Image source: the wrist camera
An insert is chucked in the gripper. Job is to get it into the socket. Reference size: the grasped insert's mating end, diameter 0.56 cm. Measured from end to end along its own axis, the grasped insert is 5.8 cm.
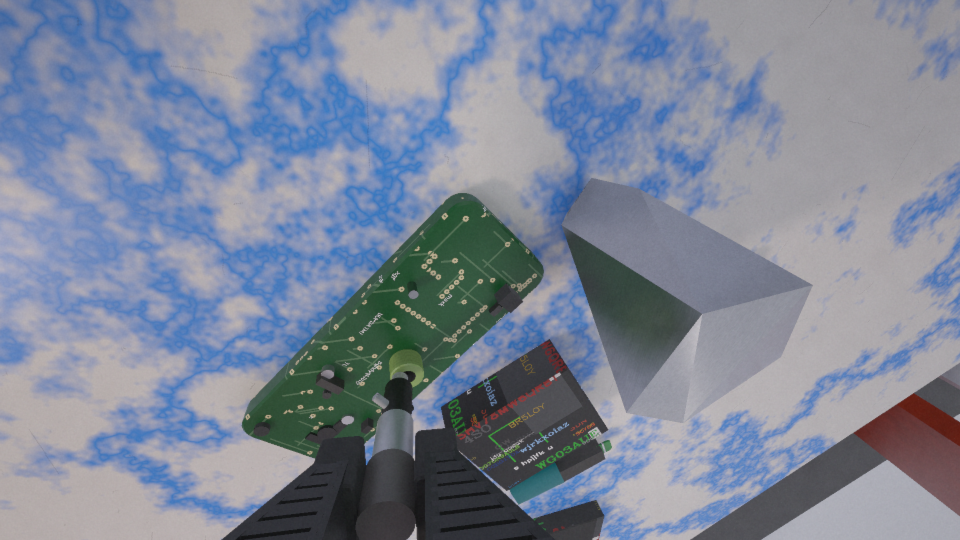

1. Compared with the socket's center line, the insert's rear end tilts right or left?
left
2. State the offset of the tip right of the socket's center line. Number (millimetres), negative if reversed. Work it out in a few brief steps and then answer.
Tip at [399, 378], socket at [407, 377]
Gap along the axis ≈ 1.8 mm
Pushed straight in, it lands at [399, 374]
Its miss has a component of 7.6 px left
Scale that way ≈ 2.87 px/mm
Offset = 7.6 / 2.87 = 2.6 mm
So: -2.6
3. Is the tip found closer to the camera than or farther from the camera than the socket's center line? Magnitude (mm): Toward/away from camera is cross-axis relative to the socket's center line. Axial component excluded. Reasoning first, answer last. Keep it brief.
Tip at [399, 378], socket at [407, 377]
Gap along the axis ≈ 1.8 mm
Pushed straight in, it lands at [399, 374]
Its miss has a component of 3.5 px closer to the camera
Scale that way ≈ 2.06 px/mm
Offset = 3.5 / 2.06 = 1.7 mm
So: 1.7 mm closer
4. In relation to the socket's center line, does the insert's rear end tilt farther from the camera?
no
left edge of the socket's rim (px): [398, 378]
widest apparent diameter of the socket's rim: 17 px
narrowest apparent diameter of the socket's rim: 12 px
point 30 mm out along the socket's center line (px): [416, 450]
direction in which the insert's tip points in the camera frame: [-0.15, -0.26, 0.95]
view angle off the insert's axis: 31°
